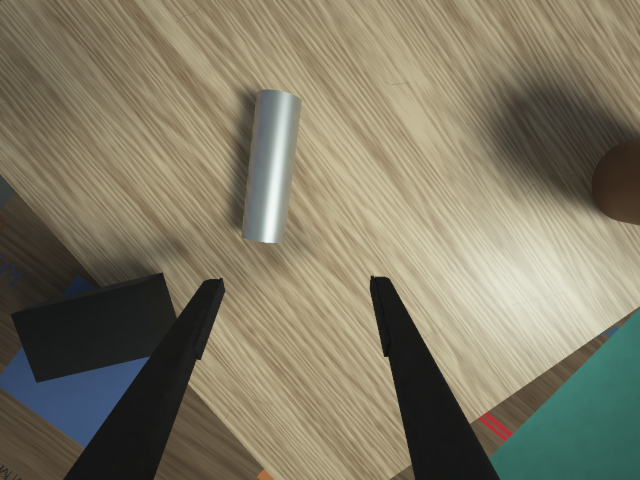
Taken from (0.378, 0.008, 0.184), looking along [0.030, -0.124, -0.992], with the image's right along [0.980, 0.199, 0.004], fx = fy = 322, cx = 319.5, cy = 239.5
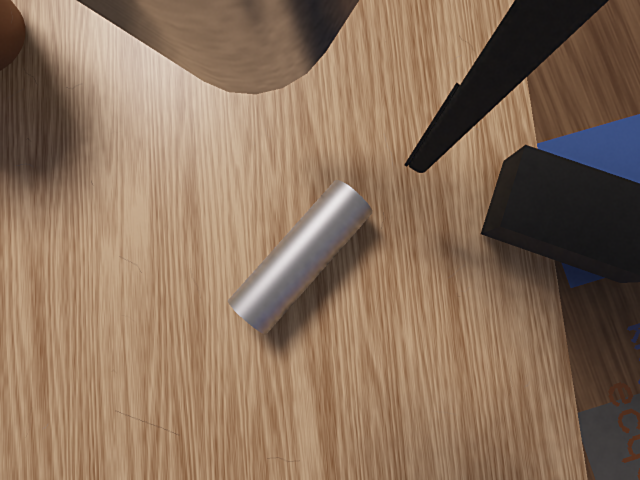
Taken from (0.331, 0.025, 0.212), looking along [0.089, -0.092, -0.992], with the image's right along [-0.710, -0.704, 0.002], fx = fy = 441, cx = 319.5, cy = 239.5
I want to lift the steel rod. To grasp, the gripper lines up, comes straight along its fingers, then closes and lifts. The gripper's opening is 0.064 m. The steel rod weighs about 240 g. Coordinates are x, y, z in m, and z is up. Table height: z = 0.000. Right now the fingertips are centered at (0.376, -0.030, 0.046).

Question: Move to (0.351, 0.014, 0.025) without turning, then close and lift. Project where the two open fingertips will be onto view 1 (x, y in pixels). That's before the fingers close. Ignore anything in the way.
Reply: (200, 176) and (332, 174)

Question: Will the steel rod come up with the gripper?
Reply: No.
